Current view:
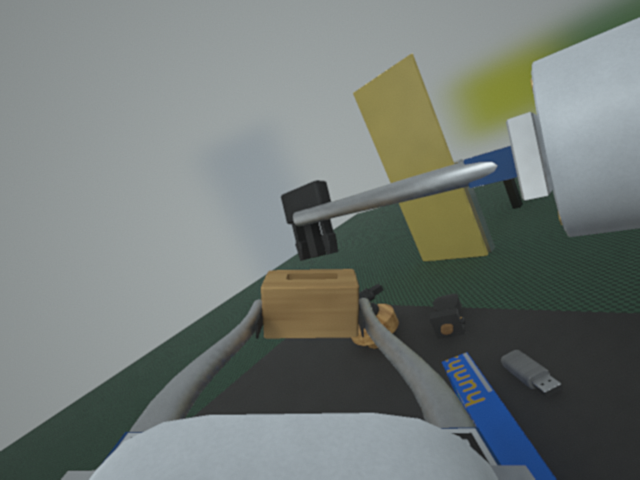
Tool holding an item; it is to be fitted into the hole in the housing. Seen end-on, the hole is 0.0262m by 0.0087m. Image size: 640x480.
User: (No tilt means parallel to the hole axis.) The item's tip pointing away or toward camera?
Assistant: toward
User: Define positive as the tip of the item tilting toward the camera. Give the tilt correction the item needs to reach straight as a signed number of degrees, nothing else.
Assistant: -17
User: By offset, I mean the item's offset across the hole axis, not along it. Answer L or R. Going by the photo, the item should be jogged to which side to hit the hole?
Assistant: L
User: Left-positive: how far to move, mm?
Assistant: 3.9 mm
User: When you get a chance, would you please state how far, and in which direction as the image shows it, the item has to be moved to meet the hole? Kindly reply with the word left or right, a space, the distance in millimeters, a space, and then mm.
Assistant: left 3.9 mm
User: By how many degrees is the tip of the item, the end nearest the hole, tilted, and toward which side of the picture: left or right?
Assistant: 12° to the right
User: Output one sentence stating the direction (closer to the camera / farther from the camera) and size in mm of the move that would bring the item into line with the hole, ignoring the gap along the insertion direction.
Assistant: Move it 18.7 mm closer to the camera.
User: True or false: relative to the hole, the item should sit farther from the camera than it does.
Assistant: False
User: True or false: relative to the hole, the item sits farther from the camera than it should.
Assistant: True
